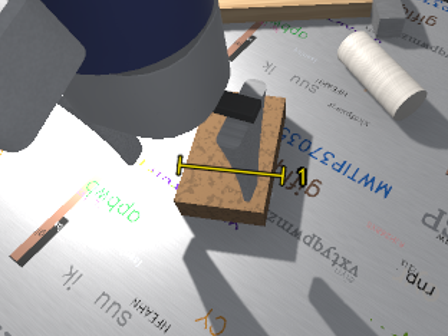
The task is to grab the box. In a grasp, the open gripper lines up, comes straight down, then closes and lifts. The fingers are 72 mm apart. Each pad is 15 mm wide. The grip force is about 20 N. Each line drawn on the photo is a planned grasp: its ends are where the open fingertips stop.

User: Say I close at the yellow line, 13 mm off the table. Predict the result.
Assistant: It's held firmly, and lifts cleanly.
